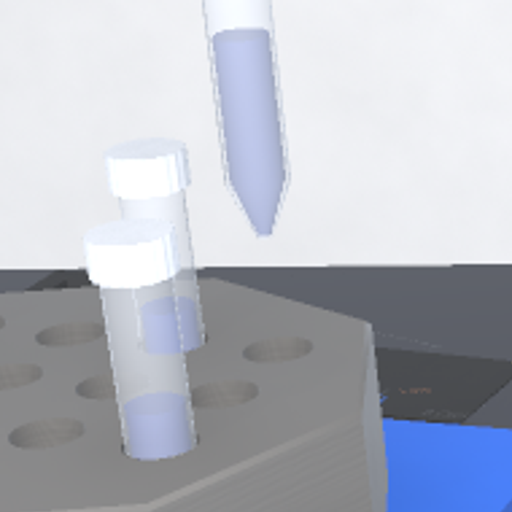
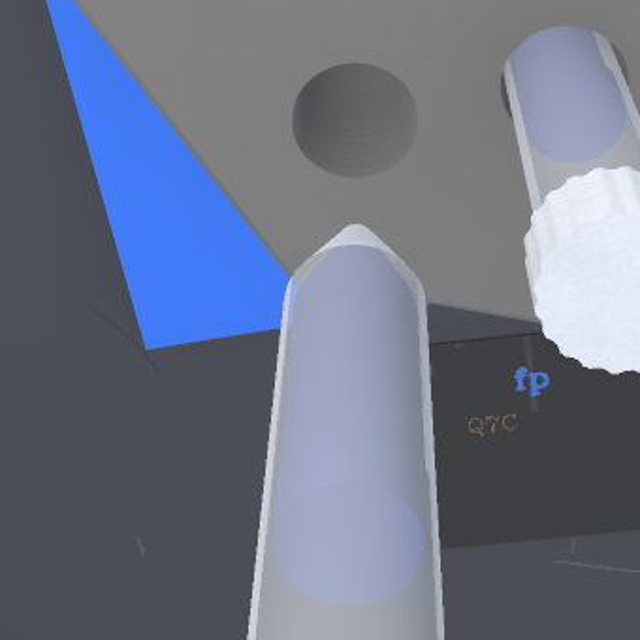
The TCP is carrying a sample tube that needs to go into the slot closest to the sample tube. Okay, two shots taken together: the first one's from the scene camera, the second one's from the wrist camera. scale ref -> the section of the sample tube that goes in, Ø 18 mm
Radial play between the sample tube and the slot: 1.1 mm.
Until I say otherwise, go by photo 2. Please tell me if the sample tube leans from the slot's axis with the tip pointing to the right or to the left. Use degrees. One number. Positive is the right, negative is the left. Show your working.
Tip at (356, 238)
50 mm back along its center line: (349, 494)
If it were straight, that would be at (353, 494)
The difference has a component of 3.9 px to the left
At about 9.62 px/mm, that's 3.9 / 9.62 = 0.4 mm
Its back end leans asin(0.4 / 50) = 0° that way
Answer: 0
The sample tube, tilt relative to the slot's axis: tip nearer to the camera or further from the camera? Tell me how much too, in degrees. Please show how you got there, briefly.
If it were straight, the sample tube would be seen about 31° from end-on
It's seen about 31° from end-on
Its back end leans 31 - 31 = 0°
Answer: 0 deg
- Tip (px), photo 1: (264, 236)
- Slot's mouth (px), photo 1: (278, 349)
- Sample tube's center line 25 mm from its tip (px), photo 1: (254, 150)
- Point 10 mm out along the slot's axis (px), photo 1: (273, 316)
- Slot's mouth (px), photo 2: (355, 121)
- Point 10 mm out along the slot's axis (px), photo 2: (354, 151)
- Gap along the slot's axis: 33.4 mm
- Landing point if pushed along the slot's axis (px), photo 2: (357, 126)
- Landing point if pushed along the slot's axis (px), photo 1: (278, 348)
